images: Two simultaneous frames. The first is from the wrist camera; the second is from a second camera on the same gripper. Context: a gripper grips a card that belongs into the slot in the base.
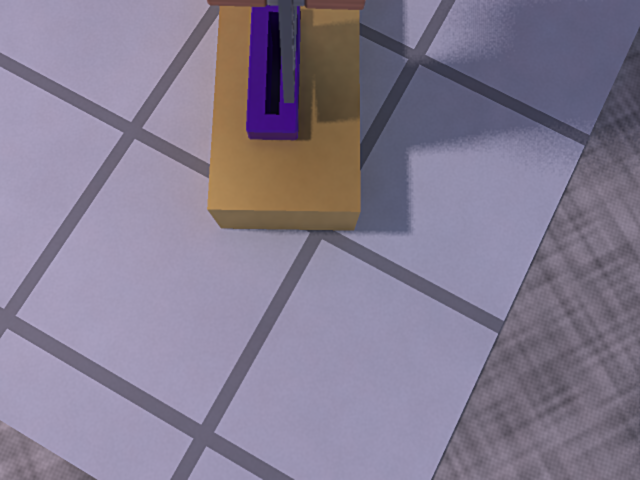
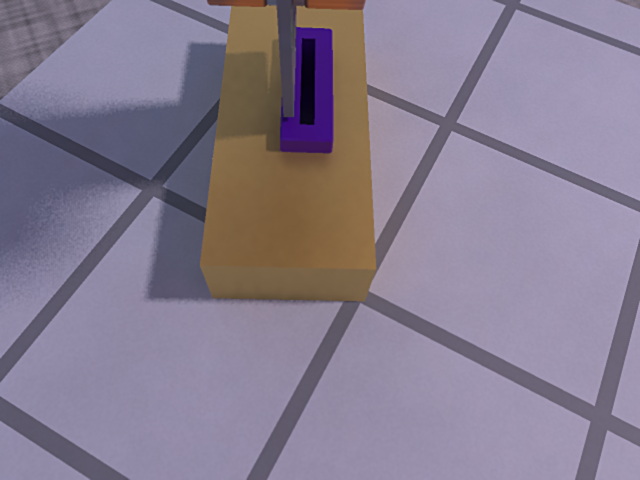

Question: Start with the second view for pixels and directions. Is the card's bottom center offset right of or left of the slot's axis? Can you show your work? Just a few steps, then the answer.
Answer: Bottom at [290, 68], slot at [307, 79]
Gap along the axis ≈ 2.7 mm
Pushed straight in, it lands at [290, 78]
Its miss has a component of 17.6 px left
Scale that way ≈ 4.62 px/mm
Offset = 17.6 / 4.62 = 3.8 mm
Answer: left
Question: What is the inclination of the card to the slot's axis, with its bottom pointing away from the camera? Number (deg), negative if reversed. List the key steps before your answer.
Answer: Bottom at [290, 68]
10 mm back along its center line: [289, 35]
If it were straight, that would be at [290, 30]
The difference has a component of 4.6 px closer to the camera
At about 3.63 px/mm, that's 4.6 / 3.63 = 1.3 mm
Its top leans asin(1.3 / 10) = 7° that way, so its bottom points farther from the camera
Answer: 7
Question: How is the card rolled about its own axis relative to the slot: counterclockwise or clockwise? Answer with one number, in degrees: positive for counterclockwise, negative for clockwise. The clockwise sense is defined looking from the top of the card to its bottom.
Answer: 0
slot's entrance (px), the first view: [273, 62]
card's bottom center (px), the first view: [290, 55]
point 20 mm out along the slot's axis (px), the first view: [265, 0]
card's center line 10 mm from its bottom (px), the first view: [289, 21]
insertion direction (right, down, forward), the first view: [-0.02, 0.22, 0.98]
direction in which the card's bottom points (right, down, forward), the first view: [-0.03, 0.34, 0.94]
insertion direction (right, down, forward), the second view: [-0.05, 0.46, 0.89]
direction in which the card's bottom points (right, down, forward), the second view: [-0.03, 0.34, 0.94]
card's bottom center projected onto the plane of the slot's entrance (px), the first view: [291, 62]
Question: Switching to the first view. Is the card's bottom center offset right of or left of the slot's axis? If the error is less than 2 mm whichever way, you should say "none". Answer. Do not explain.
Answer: right
